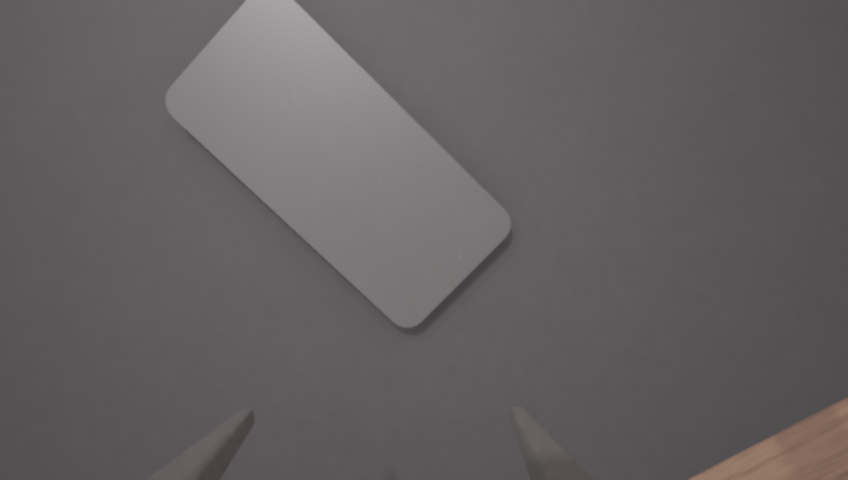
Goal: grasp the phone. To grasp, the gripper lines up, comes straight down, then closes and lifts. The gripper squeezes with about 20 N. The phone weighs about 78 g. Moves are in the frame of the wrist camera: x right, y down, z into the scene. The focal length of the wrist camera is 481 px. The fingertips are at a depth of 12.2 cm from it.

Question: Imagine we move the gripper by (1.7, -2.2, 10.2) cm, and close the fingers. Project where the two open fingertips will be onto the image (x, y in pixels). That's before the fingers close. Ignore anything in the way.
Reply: (368, 289) and (507, 288)

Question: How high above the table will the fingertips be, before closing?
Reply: 0.5 cm

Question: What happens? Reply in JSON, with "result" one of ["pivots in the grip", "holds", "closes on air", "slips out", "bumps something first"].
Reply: {"result": "bumps something first"}

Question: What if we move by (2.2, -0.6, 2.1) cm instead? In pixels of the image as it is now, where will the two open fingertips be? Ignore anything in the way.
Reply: (351, 370) and (570, 368)

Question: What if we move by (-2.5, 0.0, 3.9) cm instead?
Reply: (219, 373) and (413, 372)
